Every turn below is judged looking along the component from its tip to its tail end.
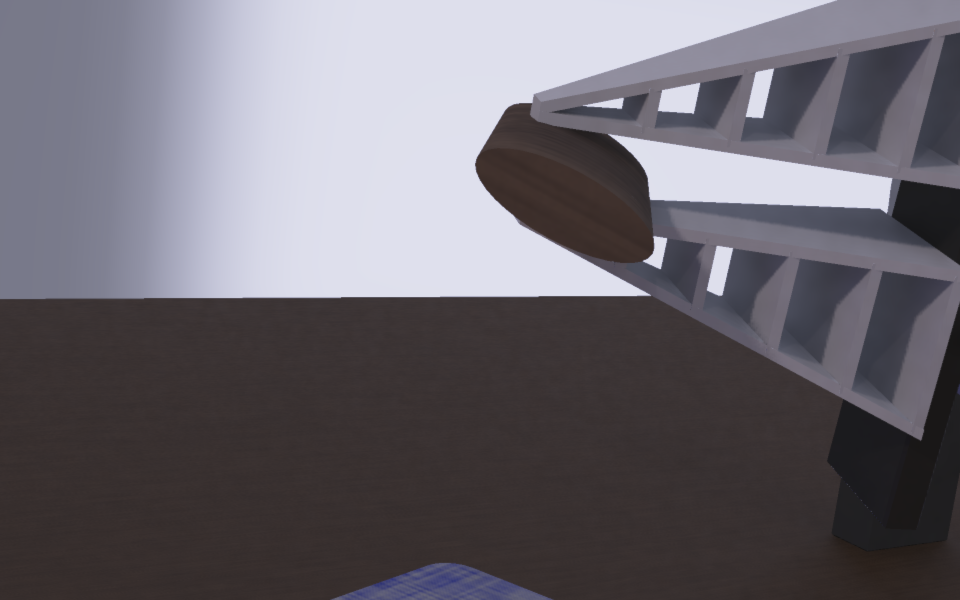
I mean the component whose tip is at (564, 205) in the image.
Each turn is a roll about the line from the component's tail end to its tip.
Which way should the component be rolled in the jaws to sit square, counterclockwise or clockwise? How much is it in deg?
18° counterclockwise
